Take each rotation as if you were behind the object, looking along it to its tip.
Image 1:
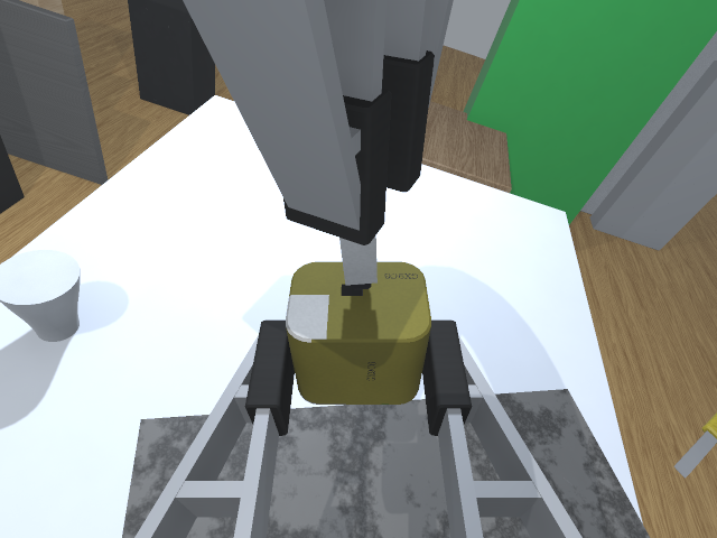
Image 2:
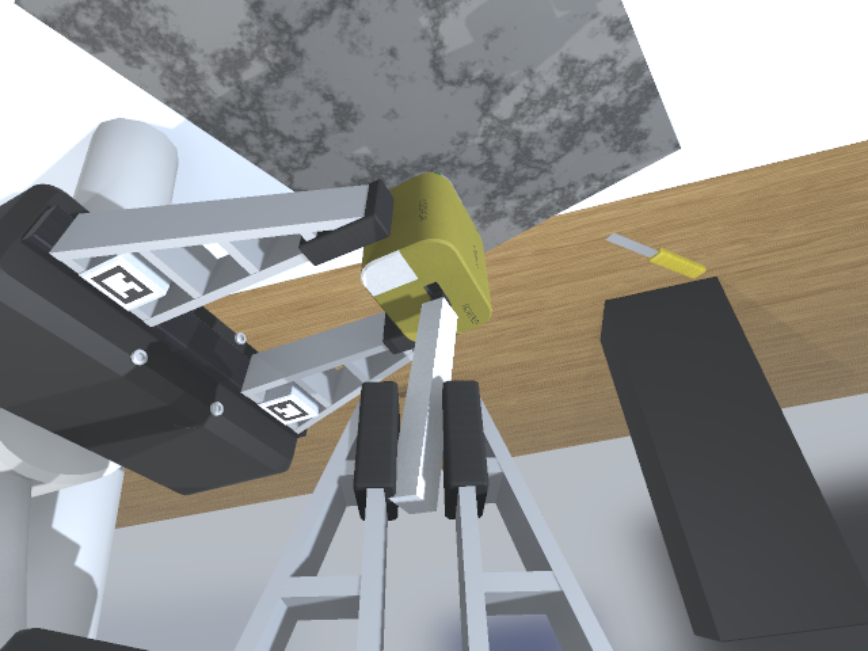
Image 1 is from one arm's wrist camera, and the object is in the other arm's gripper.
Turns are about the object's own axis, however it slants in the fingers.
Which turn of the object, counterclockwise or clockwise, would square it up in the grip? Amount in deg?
31 degrees clockwise
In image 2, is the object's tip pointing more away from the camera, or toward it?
away
